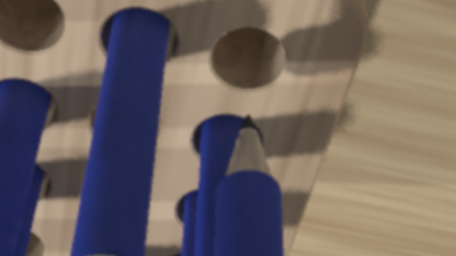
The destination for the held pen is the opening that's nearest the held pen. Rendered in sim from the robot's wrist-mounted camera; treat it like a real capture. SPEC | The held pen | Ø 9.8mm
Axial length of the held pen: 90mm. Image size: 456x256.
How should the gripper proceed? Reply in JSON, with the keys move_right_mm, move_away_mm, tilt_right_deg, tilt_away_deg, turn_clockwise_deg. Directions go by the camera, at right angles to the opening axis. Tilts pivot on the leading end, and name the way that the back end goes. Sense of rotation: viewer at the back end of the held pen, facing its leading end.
{"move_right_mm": 0.0, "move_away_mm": -0.4, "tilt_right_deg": 0, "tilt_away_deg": 0, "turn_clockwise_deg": 0}
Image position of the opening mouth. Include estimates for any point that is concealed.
(248, 60)
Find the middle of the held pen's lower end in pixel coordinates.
(248, 117)
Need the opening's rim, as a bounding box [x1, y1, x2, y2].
[211, 29, 285, 90]
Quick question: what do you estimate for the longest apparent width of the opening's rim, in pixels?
75
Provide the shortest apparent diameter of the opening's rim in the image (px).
61
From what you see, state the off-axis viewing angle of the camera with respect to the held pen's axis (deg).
39
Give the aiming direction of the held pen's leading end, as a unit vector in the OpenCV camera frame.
[-0.01, -0.71, 0.71]
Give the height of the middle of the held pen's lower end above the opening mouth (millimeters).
14.9
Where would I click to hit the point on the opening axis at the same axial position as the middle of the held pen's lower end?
(248, 115)
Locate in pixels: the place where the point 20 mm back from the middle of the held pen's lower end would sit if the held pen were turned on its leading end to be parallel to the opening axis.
(248, 203)
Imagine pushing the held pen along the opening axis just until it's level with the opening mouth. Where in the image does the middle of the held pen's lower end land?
(248, 62)
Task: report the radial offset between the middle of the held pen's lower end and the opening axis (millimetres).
0.4
